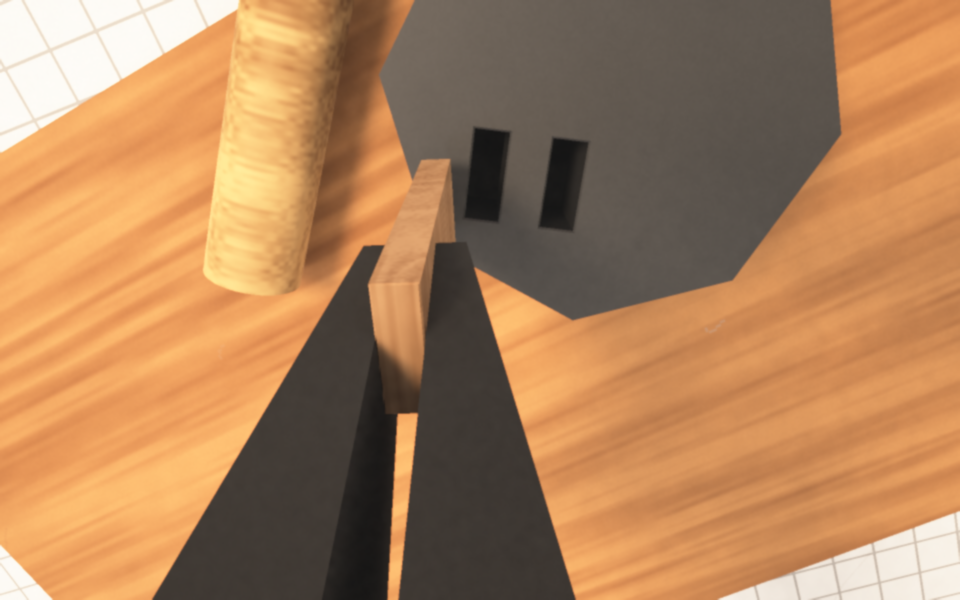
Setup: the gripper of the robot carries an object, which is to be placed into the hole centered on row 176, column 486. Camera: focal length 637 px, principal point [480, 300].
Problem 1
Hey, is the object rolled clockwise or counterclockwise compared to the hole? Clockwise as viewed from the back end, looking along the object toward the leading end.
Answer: counterclockwise

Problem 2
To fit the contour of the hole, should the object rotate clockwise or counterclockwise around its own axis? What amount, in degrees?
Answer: clockwise, 9°

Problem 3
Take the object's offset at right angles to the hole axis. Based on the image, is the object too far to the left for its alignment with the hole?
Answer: Yes

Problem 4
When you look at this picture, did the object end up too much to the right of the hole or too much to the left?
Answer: left

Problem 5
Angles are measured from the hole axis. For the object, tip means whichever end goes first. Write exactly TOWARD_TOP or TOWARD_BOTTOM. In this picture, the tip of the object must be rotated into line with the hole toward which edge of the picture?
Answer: TOWARD_BOTTOM

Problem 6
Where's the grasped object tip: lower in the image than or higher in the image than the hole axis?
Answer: lower

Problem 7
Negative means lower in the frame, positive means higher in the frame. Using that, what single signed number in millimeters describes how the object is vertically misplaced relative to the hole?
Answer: -3.9 mm

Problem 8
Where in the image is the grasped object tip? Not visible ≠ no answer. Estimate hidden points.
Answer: [439, 201]

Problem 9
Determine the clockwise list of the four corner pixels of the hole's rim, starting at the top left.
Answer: [474, 128], [510, 132], [498, 222], [464, 218]

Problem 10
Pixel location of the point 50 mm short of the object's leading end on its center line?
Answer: [410, 317]

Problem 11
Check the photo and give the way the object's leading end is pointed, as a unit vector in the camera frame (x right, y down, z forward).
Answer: [0.01, -0.42, 0.91]

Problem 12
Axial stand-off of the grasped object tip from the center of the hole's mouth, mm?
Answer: Hard to tell when looking along the axis: about 0 to 10 mm. A side view would settle it.
